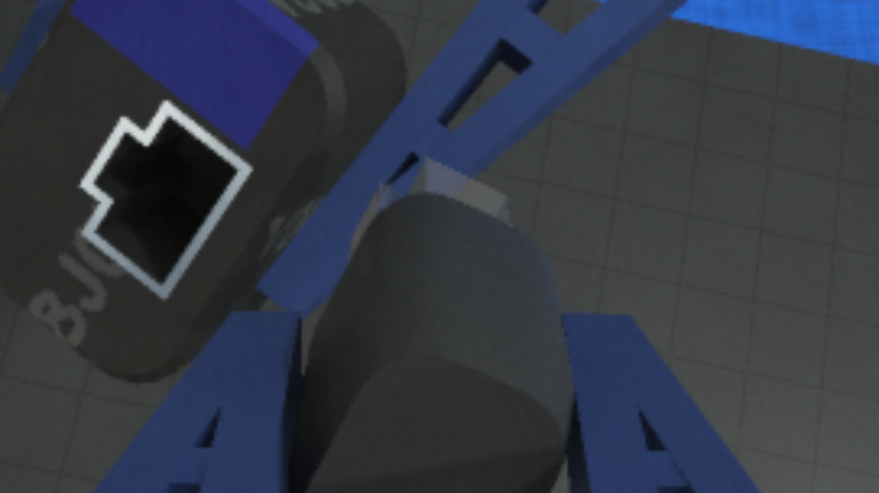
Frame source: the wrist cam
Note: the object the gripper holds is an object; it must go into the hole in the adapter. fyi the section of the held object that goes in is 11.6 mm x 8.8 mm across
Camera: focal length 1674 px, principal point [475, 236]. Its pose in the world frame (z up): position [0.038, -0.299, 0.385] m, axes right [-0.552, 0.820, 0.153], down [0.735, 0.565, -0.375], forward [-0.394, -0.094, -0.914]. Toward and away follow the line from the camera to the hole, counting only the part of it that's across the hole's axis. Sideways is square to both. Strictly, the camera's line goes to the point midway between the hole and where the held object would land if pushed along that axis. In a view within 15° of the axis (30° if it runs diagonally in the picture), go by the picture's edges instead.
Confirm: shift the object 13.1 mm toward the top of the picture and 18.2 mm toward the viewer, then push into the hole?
No. That move goes the wrong way. Swing the object's rear end 13.7 degrees toward the top of the picture and 11.0 degrees away from the viewer, pivoting on its tip. Roll it 7.5 degrees clockwise, as seen from its rear end. Move the object 13.1 mm toward the top of the picture and 18.2 mm away from the viewer. Then guide it straight in.
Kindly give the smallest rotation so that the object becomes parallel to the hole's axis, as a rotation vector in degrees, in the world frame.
[13, 4, -12]
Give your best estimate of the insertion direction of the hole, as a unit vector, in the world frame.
[-0.68, 0.00, -0.73]
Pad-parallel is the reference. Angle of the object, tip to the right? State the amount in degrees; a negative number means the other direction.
0.0
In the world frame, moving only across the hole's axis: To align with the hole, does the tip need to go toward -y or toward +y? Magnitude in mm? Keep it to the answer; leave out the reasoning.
-y, 19.8 mm
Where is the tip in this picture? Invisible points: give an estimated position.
[431, 241]
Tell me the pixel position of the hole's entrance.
[165, 201]
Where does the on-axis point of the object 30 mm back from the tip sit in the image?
[430, 414]
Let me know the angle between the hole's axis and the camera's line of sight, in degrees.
28.6 degrees
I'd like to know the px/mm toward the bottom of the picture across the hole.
12.7
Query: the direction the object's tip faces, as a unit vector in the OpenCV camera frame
[-0.02, -0.33, 0.94]
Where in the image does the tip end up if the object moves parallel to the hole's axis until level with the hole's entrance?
[436, 237]
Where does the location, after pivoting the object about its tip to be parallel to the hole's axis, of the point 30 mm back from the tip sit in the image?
[283, 359]
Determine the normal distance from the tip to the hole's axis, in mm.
22.4 mm
